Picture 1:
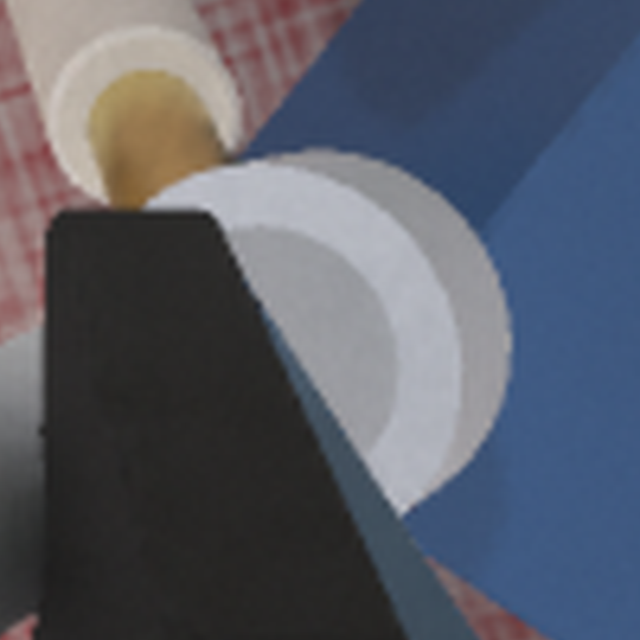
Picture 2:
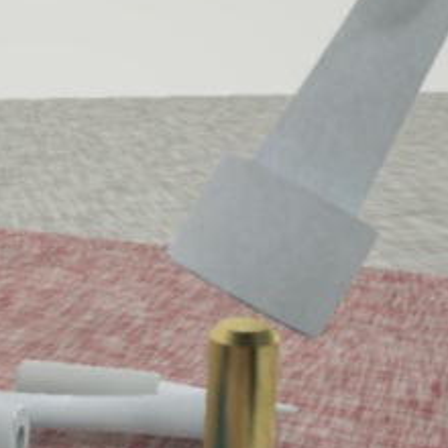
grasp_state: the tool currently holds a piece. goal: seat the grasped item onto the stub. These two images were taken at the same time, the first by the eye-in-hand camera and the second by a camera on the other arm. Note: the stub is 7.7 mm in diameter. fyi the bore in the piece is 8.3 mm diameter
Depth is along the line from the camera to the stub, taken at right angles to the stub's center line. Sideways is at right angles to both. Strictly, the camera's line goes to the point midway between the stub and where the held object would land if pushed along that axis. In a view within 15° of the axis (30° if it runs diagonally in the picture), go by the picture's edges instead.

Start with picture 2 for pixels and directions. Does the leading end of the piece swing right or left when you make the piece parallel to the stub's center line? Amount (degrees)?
Right, 26.6 deg
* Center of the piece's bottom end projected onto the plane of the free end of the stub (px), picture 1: x=312, y=295
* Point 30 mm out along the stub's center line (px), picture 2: x=259, y=42
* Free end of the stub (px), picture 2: x=244, y=324
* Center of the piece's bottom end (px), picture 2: x=239, y=297
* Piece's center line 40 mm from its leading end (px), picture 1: x=73, y=446
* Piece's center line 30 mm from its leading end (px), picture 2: x=390, y=37
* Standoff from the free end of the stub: 4.4 mm
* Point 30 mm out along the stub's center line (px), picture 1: x=357, y=625
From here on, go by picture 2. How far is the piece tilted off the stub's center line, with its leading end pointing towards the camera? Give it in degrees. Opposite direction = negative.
13.7
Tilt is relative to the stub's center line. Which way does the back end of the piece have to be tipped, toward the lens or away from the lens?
Toward the lens
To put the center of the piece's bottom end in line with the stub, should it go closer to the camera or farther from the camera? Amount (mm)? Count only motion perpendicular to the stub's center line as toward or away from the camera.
Farther, 4.4 mm
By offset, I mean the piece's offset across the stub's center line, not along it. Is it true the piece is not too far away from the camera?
Yes
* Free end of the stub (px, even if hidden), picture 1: x=232, y=328
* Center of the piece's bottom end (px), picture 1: x=330, y=329
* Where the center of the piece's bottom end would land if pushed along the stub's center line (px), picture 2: x=237, y=337
